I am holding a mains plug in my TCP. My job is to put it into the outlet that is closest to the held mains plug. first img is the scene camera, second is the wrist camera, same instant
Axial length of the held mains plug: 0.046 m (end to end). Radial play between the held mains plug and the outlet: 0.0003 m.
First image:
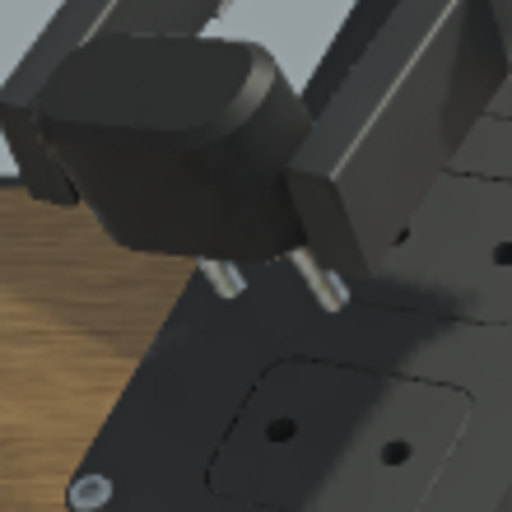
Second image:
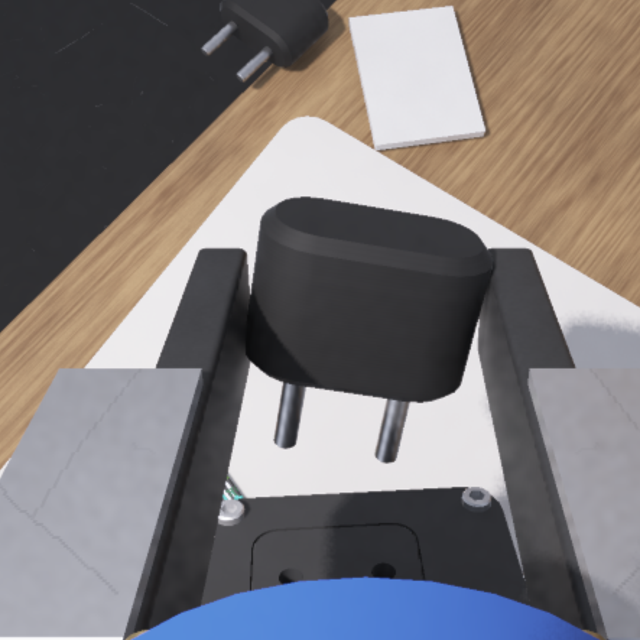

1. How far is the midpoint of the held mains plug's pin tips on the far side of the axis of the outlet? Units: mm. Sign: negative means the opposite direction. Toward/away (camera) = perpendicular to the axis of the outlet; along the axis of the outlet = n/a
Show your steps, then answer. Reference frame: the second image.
The second image: leading end at x=335, y=450, outlet at x=337, y=574
The first image: leading end at x=284, y=295, outlet at x=337, y=441
Let g be the gap along the axis, d the offset away from the second image's camera, and s the offset to the right in the second image
s ≈ 0.0 mm
In the second image it looks 22.1 mm out along the axis: 0.7 g + 0.72 d = 22.1
In the first image it looks 22.6 mm out along the axis: 0.68 g - 0.54 d + 0.51 s = 22.6
Solving: g = 32.5 mm, d = -0.9 mm
Answer: -0.9
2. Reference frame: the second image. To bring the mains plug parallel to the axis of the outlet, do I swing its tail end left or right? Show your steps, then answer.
Leading end at x=335, y=450
30 mm back along its center line: x=363, y=310
If it were straight, that would be at x=332, y=311
The difference has a component of 31.1 px right
At about 5.83 px/mm, that's 31.1 / 5.83 = 5.3 mm
Its tail end leans asin(5.3 / 30) = 10° that way, so its leading end points left
Answer: Left
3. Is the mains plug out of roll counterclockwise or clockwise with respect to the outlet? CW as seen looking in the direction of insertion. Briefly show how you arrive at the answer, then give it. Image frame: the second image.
Across its leading end, its midline runs from x=273, y=441 to x=396, y=459
Matched to the outlet, that would run from x=273, y=444 to x=395, y=456
So it's rolled about 4° clockwise
Answer: Clockwise
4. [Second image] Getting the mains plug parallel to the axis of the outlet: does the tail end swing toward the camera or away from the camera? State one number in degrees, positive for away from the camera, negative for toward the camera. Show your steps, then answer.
If it were straight, the mains plug would be seen about 52° from end-on
It's seen about 54° from end-on
Its tail end leans 54 - 52 = 2° away from the camera, so its leading end points toward the camera
Answer: -2
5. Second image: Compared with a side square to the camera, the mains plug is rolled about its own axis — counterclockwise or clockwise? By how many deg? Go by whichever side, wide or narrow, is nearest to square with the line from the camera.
Counterclockwise, 5 degrees
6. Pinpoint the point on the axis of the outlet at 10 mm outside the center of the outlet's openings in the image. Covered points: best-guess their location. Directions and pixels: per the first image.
x=320, y=399
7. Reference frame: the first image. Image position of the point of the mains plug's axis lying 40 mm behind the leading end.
x=163, y=109
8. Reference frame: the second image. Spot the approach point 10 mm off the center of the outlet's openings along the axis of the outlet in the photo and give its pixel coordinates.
x=336, y=537
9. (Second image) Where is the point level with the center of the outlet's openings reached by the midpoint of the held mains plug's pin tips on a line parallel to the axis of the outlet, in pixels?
x=337, y=578
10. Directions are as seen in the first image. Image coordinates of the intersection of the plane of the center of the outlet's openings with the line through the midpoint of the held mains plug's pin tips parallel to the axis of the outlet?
x=340, y=436
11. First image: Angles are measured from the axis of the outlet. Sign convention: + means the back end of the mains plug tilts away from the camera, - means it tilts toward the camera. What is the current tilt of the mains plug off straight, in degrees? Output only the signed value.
+6
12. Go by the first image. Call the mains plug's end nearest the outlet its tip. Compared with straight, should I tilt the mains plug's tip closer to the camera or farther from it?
Farther from the camera.
